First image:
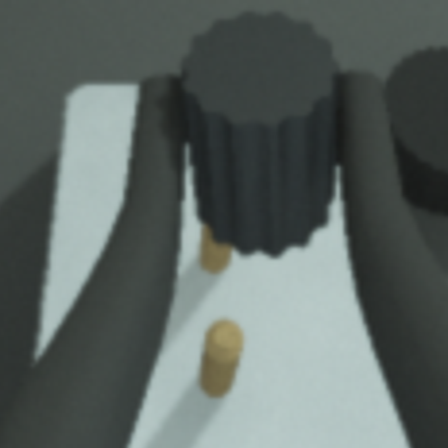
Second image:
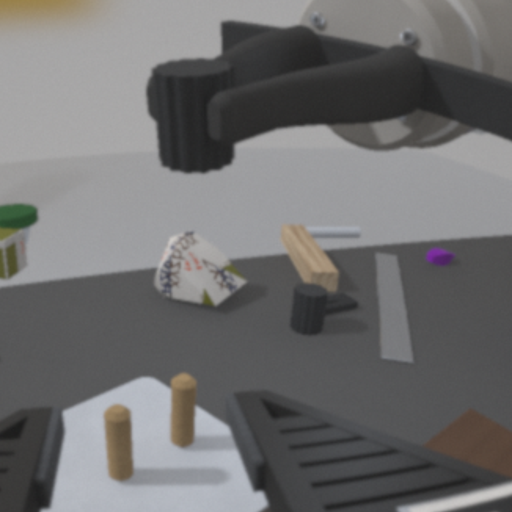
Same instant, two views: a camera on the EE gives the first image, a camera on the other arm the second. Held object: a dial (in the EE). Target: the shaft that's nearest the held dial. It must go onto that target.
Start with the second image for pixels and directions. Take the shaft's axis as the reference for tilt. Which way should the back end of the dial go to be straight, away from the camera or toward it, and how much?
Away from the camera, 13 degrees.

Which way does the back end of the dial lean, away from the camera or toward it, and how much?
Toward the camera, 13 degrees.

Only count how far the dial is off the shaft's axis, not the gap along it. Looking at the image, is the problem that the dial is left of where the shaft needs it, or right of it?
It's right of it.

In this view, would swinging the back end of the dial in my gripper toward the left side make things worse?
Yes

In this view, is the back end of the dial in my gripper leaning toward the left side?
Yes

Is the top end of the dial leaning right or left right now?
Left

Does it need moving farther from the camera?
No.

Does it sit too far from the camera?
Yes.
